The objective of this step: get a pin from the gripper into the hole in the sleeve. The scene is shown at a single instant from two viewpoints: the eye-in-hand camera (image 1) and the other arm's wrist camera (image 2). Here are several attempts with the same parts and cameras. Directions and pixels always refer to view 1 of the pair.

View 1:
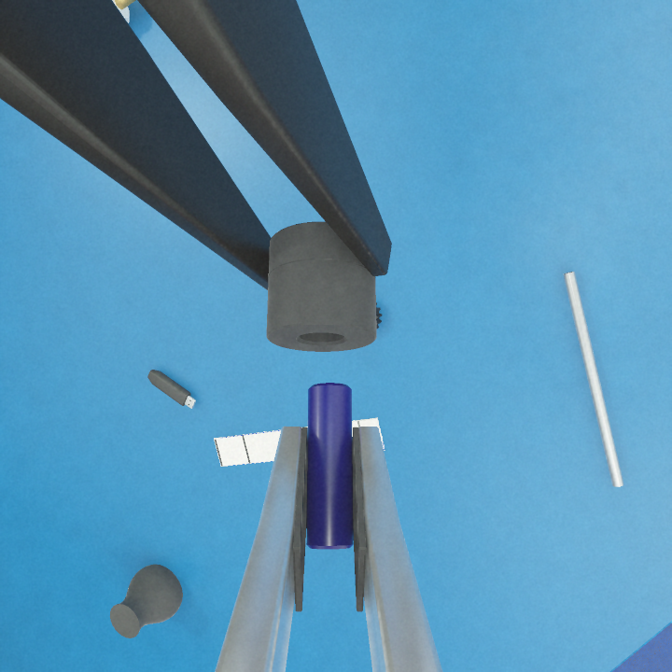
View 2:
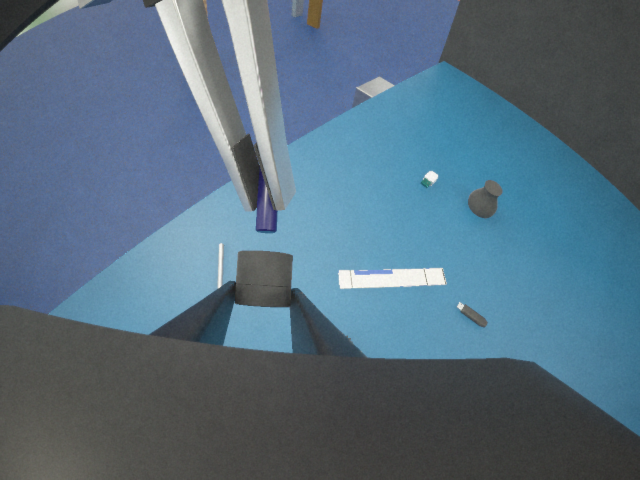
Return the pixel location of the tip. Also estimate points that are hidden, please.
[329, 386]
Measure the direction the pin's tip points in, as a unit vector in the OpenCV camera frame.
[-0.01, -0.96, 0.29]

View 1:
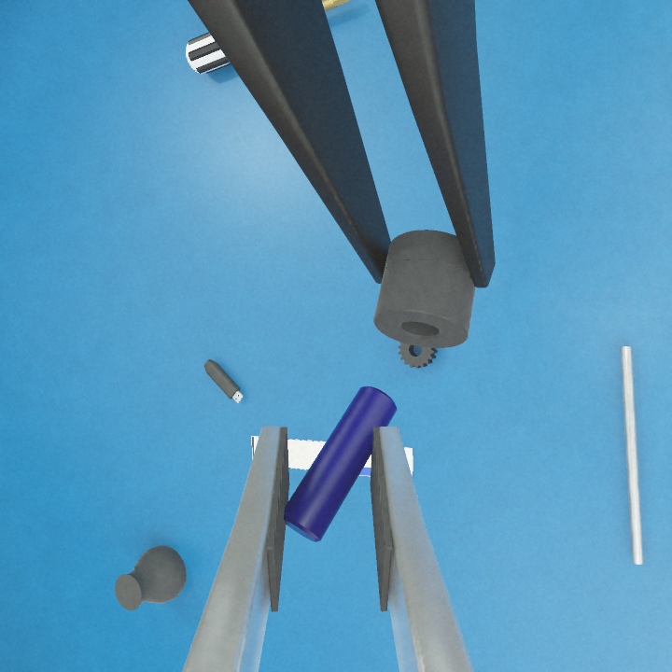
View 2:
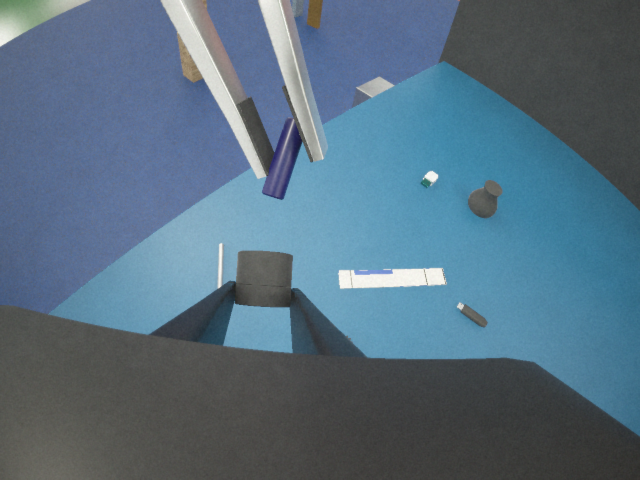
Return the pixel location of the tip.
[379, 397]
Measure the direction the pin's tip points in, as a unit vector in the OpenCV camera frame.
[0.51, -0.75, 0.41]

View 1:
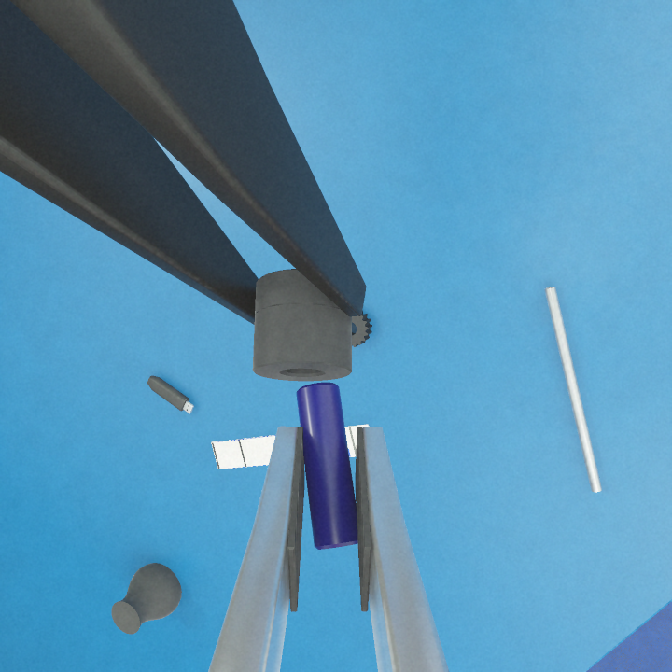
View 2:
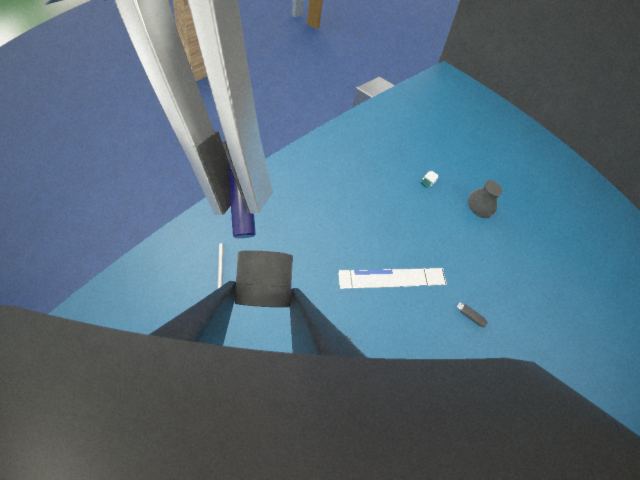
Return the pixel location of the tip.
[317, 387]
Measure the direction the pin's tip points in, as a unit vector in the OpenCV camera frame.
[-0.14, -0.94, 0.32]
